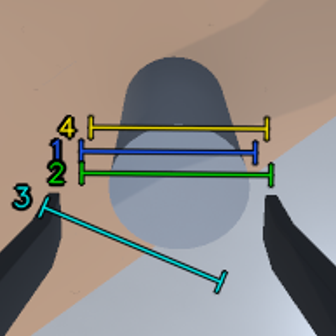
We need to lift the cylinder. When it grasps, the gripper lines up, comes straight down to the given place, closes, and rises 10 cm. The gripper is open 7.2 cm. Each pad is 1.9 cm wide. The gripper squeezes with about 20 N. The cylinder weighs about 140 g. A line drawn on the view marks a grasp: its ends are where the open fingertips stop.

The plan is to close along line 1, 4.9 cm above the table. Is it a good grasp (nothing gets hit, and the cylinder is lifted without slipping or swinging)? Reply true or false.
true
